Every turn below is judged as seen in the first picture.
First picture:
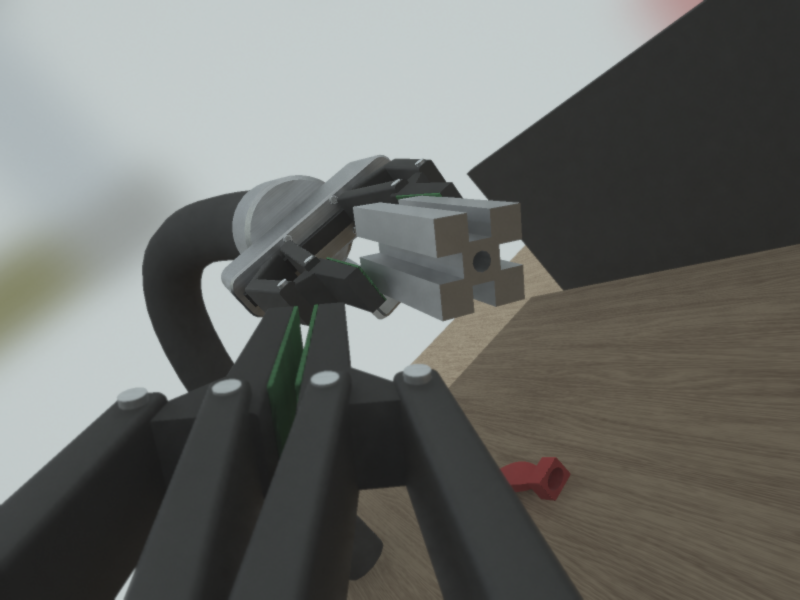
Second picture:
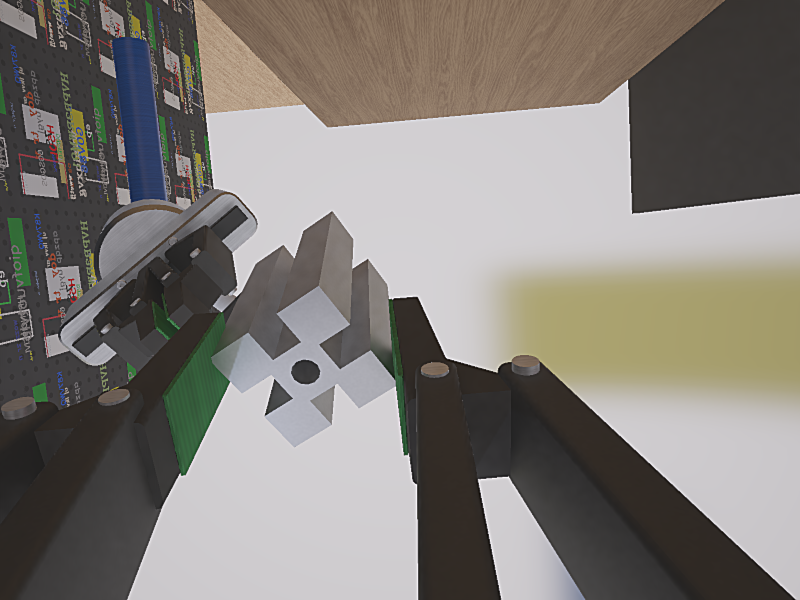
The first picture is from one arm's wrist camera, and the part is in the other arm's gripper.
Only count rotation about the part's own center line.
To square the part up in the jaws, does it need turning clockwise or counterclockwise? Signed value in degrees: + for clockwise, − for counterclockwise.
-30
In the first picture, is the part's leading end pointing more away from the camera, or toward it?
Toward
